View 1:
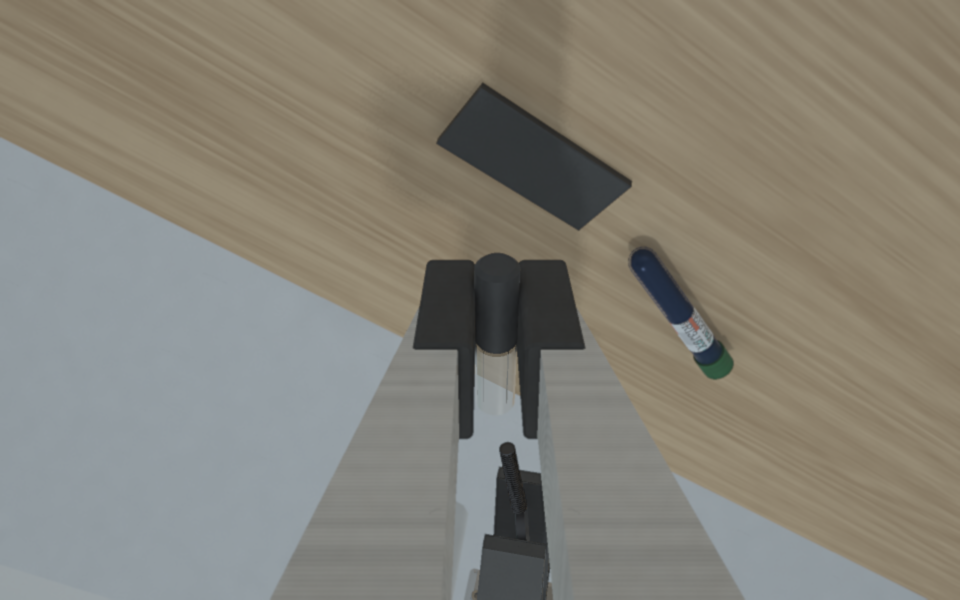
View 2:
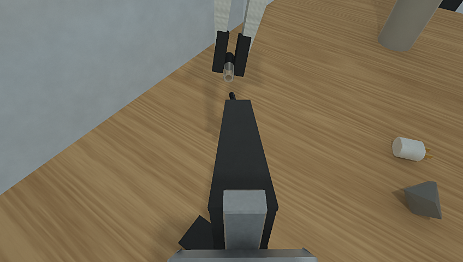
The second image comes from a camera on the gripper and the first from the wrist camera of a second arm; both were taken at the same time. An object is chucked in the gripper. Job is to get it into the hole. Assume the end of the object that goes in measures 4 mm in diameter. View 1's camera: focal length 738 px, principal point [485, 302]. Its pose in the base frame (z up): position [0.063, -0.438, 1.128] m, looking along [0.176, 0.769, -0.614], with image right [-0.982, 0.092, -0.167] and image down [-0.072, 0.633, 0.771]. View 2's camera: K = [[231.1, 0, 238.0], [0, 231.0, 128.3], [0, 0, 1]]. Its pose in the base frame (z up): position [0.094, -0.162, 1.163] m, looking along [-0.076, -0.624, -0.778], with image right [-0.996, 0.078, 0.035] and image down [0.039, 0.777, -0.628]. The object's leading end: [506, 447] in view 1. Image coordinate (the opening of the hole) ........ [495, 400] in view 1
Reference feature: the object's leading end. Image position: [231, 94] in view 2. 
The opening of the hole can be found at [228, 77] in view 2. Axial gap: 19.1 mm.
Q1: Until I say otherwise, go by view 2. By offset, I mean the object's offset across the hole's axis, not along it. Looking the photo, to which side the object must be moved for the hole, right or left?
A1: Left

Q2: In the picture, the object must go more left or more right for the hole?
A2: More left

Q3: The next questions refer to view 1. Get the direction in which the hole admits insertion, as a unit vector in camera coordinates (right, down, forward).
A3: [0.00, -0.73, -0.69]

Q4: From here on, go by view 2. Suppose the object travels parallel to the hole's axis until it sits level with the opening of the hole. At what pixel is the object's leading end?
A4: [231, 80]

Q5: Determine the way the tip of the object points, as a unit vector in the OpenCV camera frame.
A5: [-0.17, -0.65, 0.74]

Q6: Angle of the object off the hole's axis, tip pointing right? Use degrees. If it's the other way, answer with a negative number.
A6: -9

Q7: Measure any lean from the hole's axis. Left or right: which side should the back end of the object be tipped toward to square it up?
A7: Left

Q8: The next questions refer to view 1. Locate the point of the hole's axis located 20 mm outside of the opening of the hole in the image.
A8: [494, 455]

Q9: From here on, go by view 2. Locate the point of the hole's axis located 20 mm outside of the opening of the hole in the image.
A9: [228, 92]

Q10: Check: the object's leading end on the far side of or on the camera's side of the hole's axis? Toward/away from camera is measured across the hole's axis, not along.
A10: Far side

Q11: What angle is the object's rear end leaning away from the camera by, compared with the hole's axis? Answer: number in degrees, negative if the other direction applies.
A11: -2

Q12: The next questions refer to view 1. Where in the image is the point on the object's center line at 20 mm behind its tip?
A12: [517, 499]

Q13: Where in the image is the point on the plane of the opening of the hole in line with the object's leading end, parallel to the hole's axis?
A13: [508, 394]

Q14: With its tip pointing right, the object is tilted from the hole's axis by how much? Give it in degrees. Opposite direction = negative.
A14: -9

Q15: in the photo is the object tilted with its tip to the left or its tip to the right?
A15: left
